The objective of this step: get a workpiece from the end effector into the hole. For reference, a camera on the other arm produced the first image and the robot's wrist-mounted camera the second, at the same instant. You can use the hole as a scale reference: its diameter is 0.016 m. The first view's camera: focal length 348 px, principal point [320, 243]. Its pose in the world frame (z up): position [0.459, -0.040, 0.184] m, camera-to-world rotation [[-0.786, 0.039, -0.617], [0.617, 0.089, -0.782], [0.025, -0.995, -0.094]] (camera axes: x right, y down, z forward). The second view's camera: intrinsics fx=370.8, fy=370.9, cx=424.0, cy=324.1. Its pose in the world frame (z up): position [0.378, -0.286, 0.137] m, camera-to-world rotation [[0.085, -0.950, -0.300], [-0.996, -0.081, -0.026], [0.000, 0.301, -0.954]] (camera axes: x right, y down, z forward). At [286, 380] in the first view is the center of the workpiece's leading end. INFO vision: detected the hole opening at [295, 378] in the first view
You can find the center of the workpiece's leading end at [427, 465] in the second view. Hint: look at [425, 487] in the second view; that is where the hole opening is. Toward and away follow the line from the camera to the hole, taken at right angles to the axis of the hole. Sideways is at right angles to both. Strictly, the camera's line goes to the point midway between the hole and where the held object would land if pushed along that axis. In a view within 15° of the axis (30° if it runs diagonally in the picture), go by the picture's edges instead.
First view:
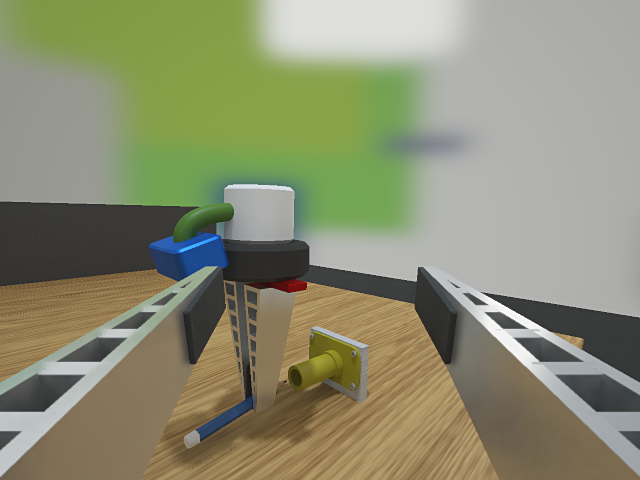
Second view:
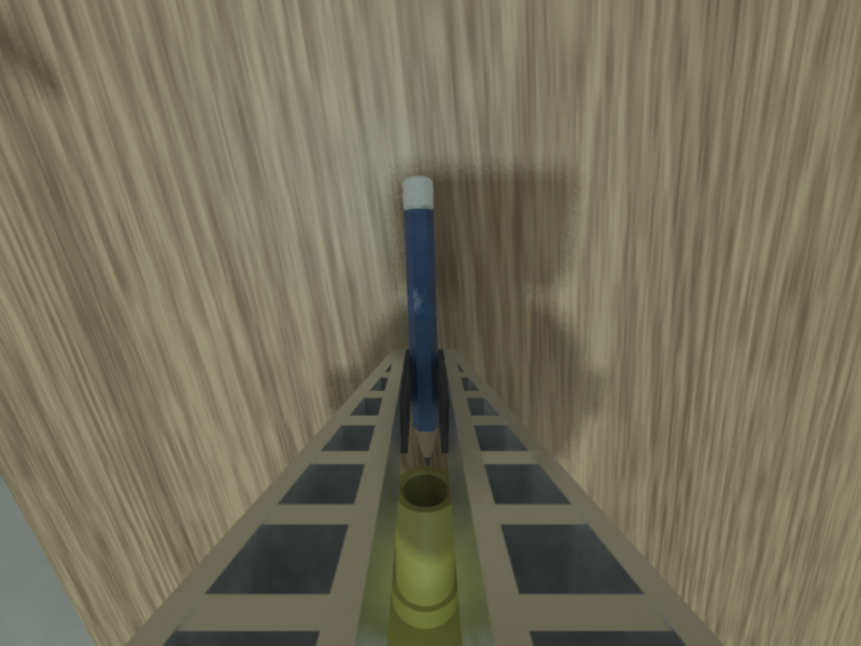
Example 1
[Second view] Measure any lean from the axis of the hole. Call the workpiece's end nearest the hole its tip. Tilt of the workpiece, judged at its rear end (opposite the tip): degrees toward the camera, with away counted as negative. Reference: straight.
-9°
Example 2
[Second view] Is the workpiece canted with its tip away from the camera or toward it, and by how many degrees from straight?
Tip toward the camera, 9°
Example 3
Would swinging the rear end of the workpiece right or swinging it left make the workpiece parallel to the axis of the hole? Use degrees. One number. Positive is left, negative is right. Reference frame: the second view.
-2
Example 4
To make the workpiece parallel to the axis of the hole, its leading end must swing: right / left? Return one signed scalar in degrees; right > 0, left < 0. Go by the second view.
-2
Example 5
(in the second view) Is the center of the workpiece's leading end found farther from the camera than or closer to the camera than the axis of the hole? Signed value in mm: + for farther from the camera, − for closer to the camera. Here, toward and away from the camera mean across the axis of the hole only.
-0.4
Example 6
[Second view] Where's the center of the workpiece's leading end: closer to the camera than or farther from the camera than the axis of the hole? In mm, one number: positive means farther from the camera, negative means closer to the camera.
-0.4
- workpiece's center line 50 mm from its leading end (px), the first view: [239, 410]
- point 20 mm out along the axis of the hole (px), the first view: [277, 385]
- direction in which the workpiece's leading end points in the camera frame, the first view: [0.70, -0.21, 0.68]
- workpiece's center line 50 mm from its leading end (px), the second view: [422, 322]
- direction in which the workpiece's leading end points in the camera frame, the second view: [0.03, 0.99, 0.14]
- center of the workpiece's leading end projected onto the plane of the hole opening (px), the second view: [427, 488]
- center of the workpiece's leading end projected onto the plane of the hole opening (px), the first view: [294, 377]
